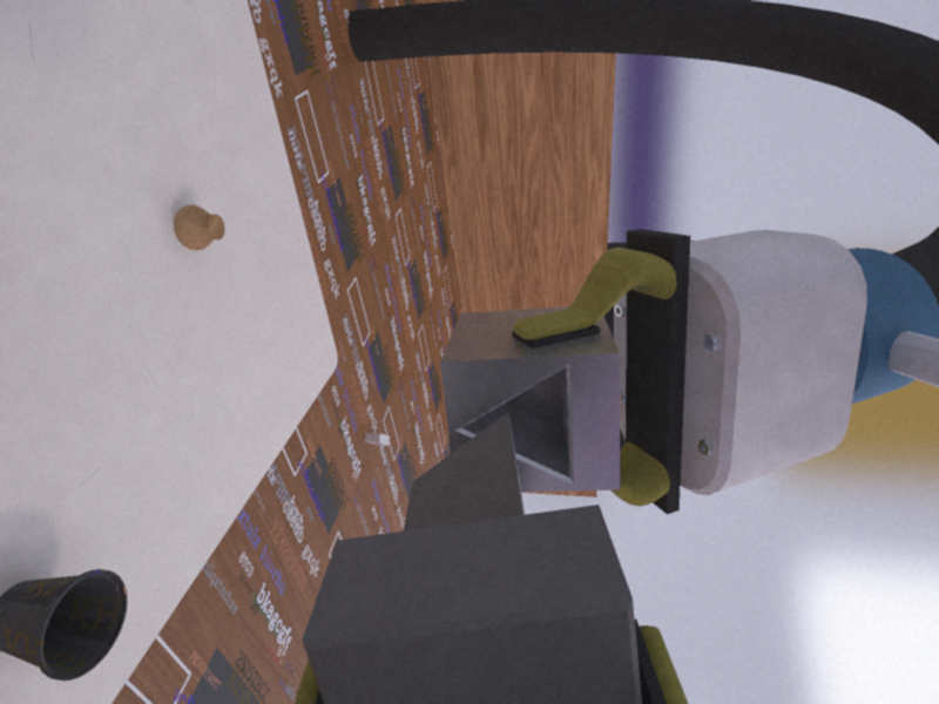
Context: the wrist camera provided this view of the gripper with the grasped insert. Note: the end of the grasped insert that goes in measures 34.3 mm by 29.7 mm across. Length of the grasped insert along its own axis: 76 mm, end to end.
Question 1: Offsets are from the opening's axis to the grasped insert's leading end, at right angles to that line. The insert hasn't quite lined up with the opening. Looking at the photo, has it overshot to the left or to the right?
It has overshot to the left.
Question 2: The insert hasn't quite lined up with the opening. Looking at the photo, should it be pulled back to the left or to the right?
It should be pulled back to the right.
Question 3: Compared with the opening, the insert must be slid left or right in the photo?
Right
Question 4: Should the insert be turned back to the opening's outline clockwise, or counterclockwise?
clockwise
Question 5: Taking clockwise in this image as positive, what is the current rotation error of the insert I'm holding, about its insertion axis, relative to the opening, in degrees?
-4.3°
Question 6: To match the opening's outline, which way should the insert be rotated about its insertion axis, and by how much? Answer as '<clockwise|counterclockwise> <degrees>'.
clockwise 4.3
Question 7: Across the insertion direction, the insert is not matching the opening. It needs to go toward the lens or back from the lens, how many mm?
Toward the lens, 11 mm.
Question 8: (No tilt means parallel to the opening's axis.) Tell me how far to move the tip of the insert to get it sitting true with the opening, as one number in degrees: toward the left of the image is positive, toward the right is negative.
-5.5°
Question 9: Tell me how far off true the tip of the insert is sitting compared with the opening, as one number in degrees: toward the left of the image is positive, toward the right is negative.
5.5°
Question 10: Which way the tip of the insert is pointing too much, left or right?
It points too much to the left.
